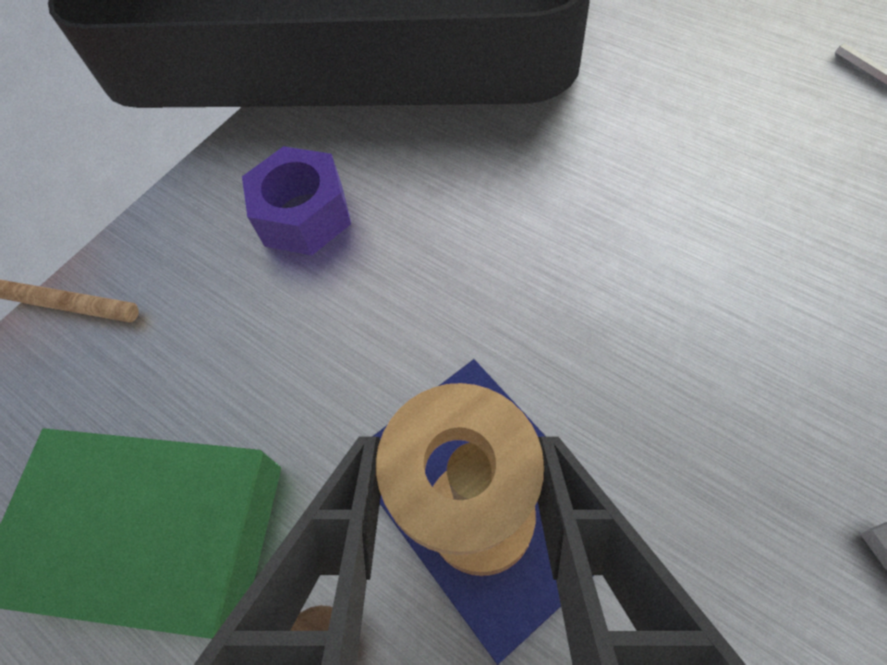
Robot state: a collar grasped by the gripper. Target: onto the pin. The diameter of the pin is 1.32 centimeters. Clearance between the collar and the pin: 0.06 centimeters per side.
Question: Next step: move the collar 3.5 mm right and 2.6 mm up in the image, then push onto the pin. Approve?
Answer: No. Tilt the collar's top 5° left and 4° up in the image, pivoting on its bottom. Then make that move, and slide it straight on.
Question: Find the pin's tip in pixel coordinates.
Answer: (475, 470)
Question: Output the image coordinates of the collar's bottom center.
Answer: (458, 473)
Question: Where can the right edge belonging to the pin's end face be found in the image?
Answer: (504, 469)
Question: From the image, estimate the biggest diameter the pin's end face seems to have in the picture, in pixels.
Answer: 58
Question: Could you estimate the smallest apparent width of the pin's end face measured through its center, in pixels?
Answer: 57
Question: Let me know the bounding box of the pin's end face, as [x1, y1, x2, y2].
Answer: [446, 441, 504, 499]
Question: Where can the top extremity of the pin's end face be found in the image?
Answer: (474, 441)
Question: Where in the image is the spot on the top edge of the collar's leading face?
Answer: (457, 399)
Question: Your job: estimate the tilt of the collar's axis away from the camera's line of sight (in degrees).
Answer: 11
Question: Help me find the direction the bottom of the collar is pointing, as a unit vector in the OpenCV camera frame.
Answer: [0.00, 0.40, 0.92]
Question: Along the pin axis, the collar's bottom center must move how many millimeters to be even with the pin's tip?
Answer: Can't tell exactly from nearly end-on: probably 5 to 20 mm. A look from the side would help.
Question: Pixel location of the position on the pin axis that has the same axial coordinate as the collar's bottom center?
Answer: (474, 460)
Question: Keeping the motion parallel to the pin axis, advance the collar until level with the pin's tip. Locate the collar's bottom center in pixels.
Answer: (460, 481)
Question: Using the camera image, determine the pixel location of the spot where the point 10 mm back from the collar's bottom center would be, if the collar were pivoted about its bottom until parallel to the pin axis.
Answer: (455, 460)
